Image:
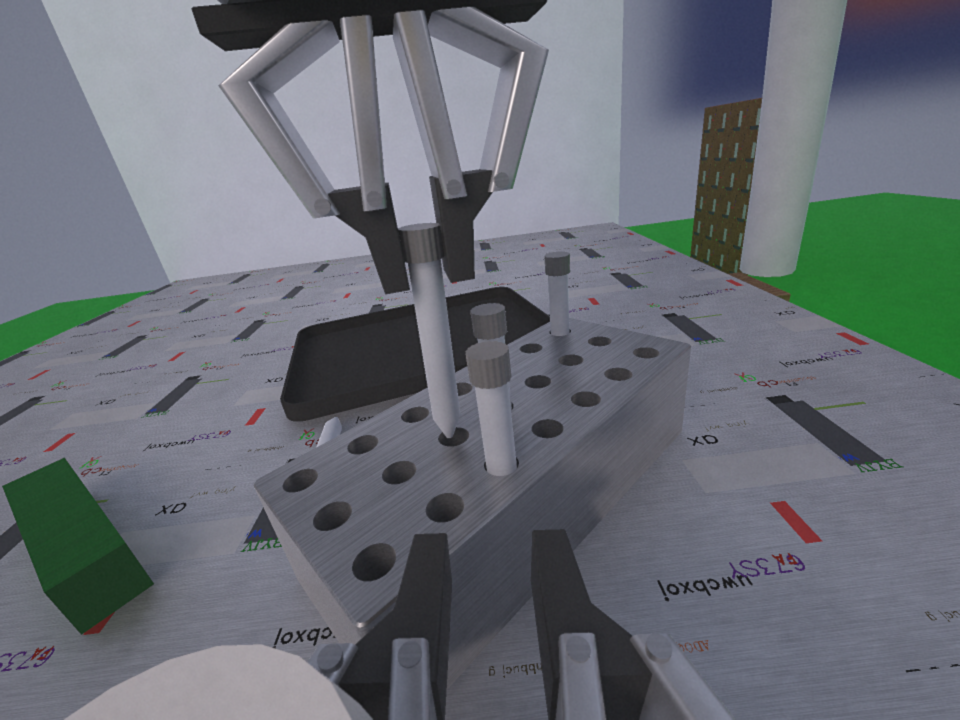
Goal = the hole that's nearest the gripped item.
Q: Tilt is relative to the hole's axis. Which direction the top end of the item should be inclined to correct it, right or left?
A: It should be inclined to the left.
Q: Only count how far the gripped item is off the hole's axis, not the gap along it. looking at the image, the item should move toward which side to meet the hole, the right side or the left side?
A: the right side
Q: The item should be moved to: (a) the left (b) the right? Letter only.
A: b
